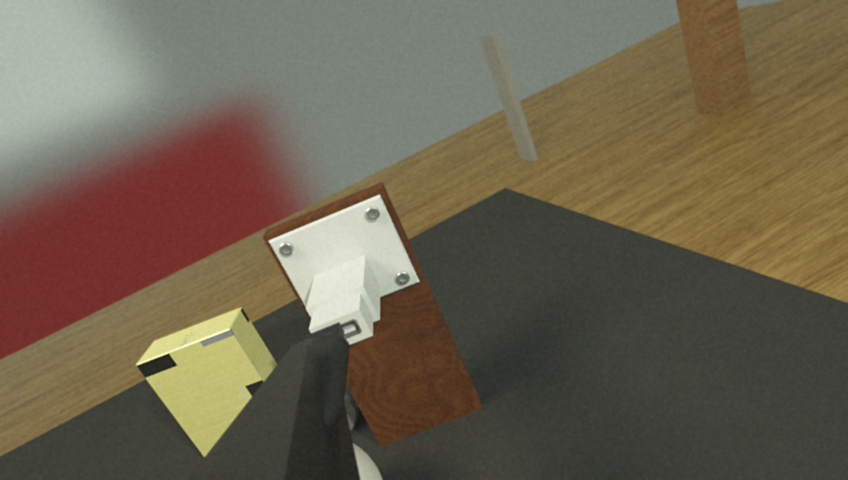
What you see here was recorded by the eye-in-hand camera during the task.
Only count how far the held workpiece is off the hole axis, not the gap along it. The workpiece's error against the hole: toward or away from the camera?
Toward

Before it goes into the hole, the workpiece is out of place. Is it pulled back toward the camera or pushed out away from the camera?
Pulled back

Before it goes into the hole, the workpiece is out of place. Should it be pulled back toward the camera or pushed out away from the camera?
Pushed out

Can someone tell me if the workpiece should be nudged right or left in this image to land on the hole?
It should be nudged right.

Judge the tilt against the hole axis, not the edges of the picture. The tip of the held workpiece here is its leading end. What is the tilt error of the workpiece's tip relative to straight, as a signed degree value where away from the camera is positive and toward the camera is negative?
+2.2°
